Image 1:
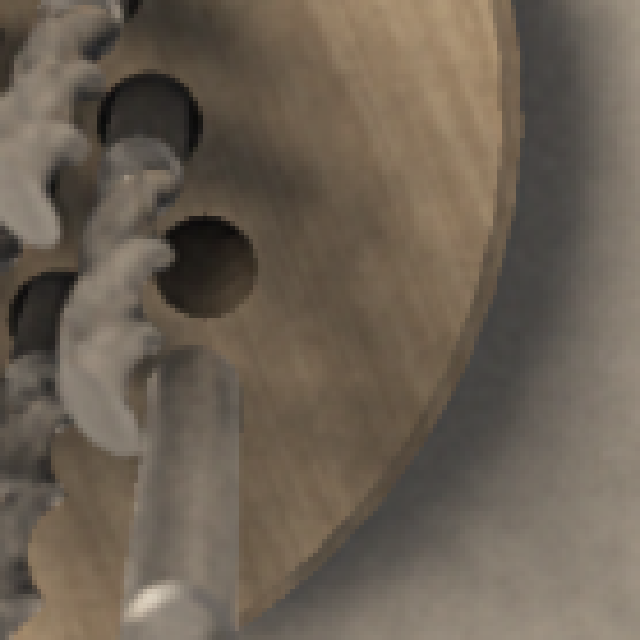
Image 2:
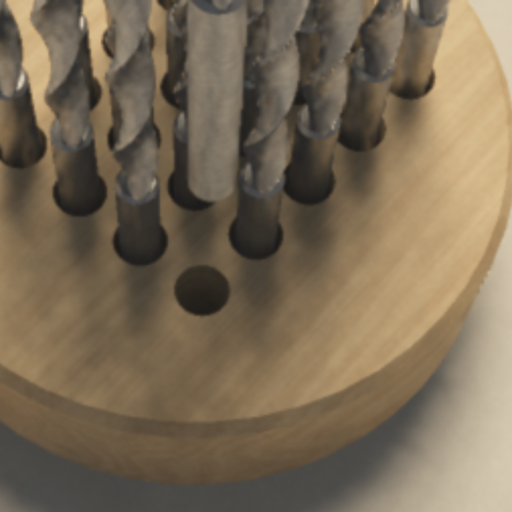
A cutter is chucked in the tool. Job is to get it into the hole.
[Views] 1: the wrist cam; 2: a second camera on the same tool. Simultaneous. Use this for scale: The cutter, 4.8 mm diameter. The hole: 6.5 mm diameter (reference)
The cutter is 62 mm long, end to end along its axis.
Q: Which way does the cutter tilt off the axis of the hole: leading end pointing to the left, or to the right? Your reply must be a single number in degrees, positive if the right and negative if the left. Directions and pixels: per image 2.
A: 0
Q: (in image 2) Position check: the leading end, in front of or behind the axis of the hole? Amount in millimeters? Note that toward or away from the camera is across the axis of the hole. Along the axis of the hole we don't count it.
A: 0 mm
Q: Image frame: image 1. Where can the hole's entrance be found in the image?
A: (204, 267)
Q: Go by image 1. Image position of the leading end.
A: (195, 387)
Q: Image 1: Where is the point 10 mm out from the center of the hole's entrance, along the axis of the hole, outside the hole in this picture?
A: (200, 322)
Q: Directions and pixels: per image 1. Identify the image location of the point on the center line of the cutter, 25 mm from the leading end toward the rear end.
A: (179, 613)
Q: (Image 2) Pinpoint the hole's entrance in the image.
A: (202, 290)
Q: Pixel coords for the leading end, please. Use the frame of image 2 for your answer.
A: (212, 181)
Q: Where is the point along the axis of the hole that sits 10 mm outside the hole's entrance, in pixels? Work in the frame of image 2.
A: (203, 246)
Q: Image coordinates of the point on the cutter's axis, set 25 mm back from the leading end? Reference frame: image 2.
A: (217, 8)
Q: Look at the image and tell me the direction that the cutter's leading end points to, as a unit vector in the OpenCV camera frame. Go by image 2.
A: [-0.01, 0.25, 0.97]
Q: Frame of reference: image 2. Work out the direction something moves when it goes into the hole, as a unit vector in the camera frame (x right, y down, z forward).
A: [-0.02, 0.25, 0.97]
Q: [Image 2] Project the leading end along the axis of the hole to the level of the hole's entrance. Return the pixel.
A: (207, 287)
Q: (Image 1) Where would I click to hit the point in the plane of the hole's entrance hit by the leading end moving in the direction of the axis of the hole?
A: (204, 255)
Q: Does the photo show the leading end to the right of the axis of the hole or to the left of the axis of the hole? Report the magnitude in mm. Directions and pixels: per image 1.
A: 0 mm
